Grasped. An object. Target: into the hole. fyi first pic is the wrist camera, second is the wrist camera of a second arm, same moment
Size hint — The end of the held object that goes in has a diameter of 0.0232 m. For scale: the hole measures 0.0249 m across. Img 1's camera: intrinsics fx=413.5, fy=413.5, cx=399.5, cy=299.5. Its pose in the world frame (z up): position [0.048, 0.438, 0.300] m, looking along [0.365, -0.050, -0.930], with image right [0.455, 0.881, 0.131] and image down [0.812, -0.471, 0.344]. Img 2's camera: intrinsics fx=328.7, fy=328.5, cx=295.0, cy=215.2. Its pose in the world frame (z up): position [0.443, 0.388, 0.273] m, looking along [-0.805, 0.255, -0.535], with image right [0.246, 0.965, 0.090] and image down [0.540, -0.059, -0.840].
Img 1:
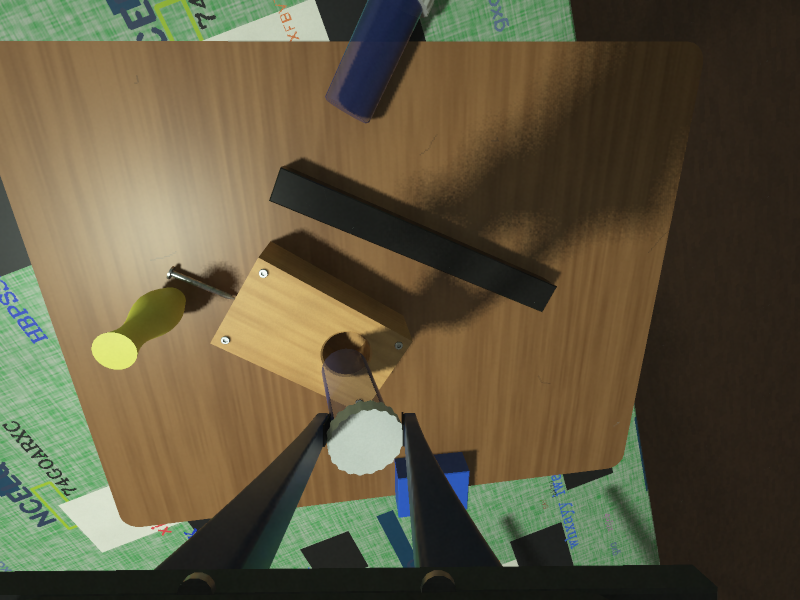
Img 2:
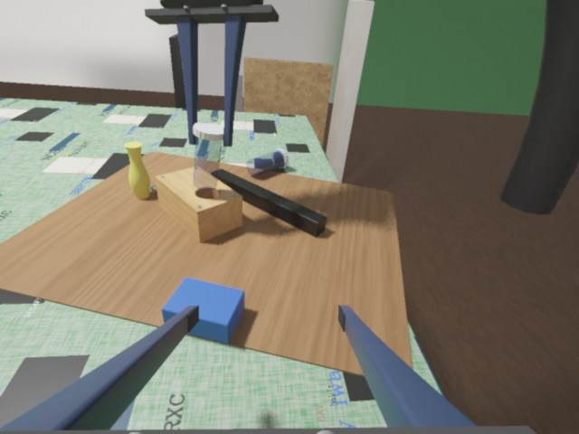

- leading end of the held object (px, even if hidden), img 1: [344, 368]
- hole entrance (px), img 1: [346, 354]
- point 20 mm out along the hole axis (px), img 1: [347, 373]
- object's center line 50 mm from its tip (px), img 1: [362, 427]
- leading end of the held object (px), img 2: [205, 185]
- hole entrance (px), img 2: [208, 192]
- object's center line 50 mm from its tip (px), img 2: [209, 137]
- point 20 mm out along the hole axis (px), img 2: [206, 174]
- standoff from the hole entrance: 9.5 mm
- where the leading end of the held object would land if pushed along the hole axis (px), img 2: [205, 193]
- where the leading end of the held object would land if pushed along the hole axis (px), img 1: [344, 359]
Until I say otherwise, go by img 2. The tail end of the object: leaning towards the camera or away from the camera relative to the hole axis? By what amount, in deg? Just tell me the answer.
towards, 2.3 deg
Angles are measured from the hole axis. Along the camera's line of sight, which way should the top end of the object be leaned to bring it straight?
Away from the camera
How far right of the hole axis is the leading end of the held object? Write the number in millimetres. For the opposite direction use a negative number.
-2.4
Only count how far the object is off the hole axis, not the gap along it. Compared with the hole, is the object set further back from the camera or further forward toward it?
Further forward
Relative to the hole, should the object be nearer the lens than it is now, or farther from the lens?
Farther
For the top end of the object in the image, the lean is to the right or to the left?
right
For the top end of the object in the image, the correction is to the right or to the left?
left
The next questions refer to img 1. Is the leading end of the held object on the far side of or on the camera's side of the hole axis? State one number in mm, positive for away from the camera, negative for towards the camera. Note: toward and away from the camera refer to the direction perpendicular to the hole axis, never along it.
3.1
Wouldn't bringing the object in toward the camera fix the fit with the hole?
Yes
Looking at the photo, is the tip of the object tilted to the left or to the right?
To the left.
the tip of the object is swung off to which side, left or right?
left
